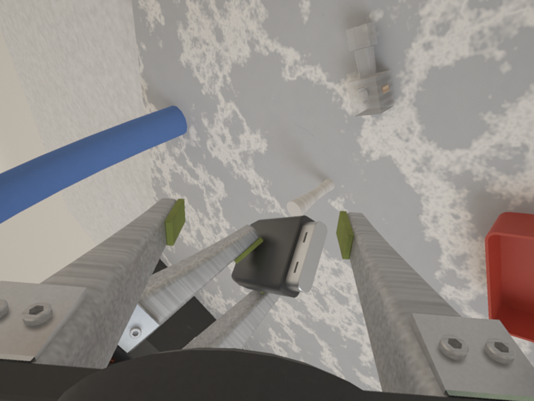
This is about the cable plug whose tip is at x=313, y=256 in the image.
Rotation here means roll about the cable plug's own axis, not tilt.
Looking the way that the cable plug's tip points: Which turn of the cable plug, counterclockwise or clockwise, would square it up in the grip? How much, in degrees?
Counterclockwise, 21.9°
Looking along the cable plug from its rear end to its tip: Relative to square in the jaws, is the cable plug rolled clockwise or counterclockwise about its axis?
Clockwise
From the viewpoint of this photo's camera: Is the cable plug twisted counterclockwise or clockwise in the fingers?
Counterclockwise
